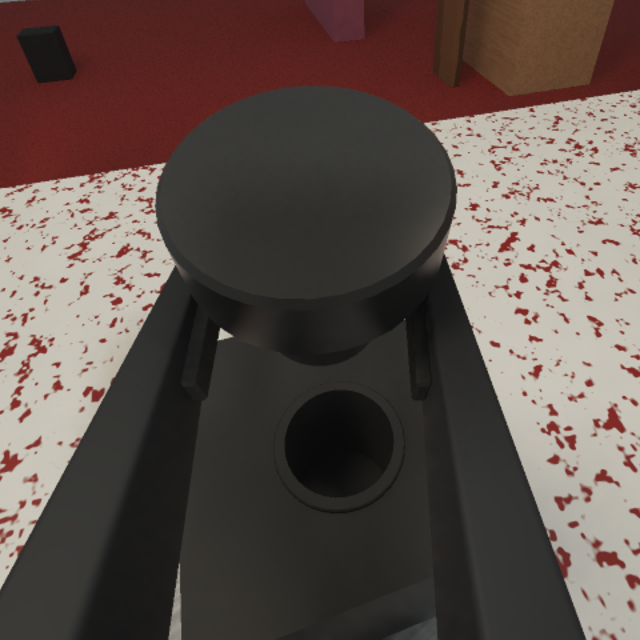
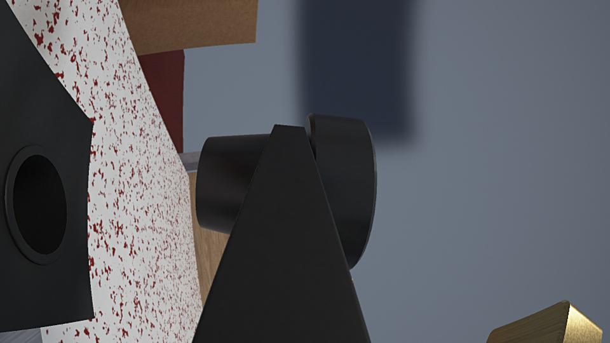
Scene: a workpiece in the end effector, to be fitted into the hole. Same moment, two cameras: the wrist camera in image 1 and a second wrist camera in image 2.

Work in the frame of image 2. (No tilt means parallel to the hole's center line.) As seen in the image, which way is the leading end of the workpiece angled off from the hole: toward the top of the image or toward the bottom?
top
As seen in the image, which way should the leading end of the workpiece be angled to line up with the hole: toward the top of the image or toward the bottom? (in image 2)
bottom
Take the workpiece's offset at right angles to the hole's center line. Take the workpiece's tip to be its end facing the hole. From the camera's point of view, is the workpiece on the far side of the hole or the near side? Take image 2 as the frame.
The near side
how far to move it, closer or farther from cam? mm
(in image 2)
farther, 1 mm
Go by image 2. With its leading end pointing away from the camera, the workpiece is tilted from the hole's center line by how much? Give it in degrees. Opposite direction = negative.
7
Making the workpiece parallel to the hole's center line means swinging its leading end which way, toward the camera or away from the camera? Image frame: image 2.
toward
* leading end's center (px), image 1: [321, 308]
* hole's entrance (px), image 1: [339, 438]
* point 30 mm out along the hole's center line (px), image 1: [333, 380]
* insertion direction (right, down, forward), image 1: [0.03, 0.78, 0.63]
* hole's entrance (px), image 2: [42, 204]
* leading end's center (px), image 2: [206, 182]
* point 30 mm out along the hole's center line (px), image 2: [119, 195]
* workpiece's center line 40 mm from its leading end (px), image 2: [344, 193]
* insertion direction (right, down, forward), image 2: [-0.97, 0.11, -0.23]
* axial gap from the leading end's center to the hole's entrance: 58 mm
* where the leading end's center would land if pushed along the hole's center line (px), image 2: [40, 201]
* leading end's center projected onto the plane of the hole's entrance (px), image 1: [334, 438]
